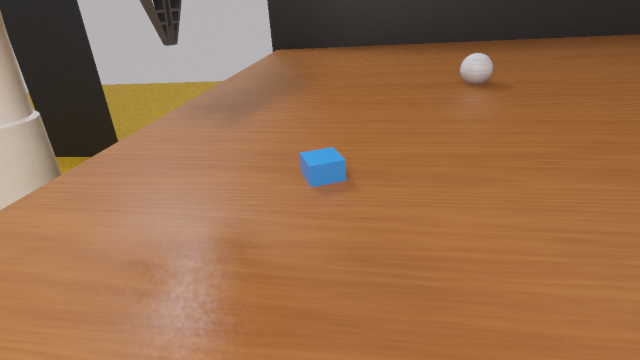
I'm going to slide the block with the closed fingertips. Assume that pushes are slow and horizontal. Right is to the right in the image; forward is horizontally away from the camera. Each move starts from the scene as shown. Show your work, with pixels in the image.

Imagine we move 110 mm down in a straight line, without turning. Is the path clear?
Path of the gripper's tip: (170, 44) to (197, 172)
Height above the table: 105 mm to -5 mm
After 105 mm, a finger hits the table at (199, 167).
Answer: No.

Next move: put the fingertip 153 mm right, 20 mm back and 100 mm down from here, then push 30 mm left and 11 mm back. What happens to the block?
Center of mass: (322, 166)
Path: (369, 161) to (334, 168)
The line of the push goes through the center of mass.
That leaves almost no lever to turn it.
Answer: It slides along with almost no turn.

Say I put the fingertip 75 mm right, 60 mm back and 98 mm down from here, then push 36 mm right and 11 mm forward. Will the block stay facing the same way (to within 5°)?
Center of mass: (322, 166)
Path: (271, 185) to (319, 176)
Looking along the push, its line passes 12 mm right of the center of mass.
Pushing on the right turns it counterclockwise.
Answer: No

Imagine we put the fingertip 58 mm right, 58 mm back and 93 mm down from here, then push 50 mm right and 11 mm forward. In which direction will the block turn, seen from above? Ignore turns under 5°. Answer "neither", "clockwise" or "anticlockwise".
Center of mass: (322, 166)
Path: (248, 178) to (314, 168)
Looking along the push, its line passes 10 mm right of the center of mass.
Pushing on the right turns it counterclockwise.
Answer: anticlockwise

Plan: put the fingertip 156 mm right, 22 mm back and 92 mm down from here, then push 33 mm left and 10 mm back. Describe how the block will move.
Center of mass: (322, 166)
Path: (373, 152) to (333, 159)
The line of the push goes through the center of mass.
That leaves almost no lever to turn it.
Answer: It slides along with almost no turn.
